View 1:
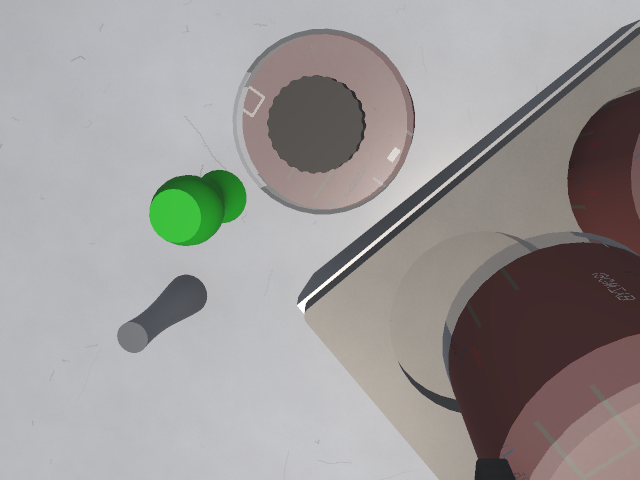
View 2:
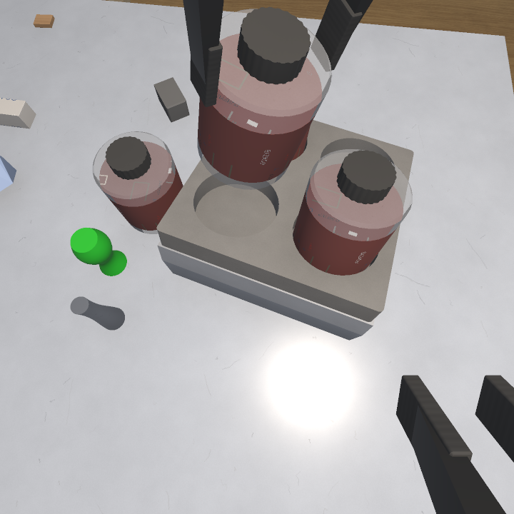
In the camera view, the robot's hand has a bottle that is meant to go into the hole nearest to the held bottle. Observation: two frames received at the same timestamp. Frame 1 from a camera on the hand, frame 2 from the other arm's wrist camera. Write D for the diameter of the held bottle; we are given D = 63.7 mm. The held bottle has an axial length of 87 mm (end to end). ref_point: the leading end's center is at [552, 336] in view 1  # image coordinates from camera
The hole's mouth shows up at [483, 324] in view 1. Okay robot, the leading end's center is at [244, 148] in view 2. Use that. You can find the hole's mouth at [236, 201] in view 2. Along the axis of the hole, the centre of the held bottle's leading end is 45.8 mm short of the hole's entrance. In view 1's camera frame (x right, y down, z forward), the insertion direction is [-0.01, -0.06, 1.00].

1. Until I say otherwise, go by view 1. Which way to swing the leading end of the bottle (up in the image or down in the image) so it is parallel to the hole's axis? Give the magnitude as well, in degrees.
Down, 15 deg
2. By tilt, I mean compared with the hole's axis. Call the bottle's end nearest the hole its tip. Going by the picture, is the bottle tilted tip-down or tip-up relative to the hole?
tip-up
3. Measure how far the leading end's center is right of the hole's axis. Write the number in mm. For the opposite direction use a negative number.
7.9
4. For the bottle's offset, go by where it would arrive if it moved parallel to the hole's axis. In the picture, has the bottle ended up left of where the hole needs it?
No
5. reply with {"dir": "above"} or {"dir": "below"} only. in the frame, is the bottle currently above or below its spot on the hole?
{"dir": "above"}
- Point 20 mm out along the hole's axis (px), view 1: [499, 336]
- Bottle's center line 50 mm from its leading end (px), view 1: [635, 444]
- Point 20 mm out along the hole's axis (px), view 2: [237, 184]
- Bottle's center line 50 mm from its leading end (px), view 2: [259, 95]
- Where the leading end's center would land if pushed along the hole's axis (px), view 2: [242, 193]
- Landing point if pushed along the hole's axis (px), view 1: [505, 308]
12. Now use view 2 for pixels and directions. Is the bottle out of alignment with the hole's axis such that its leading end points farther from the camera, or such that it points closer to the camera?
Farther
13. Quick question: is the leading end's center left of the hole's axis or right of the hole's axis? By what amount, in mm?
Right, 3.9 mm
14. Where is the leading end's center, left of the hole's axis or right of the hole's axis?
Right
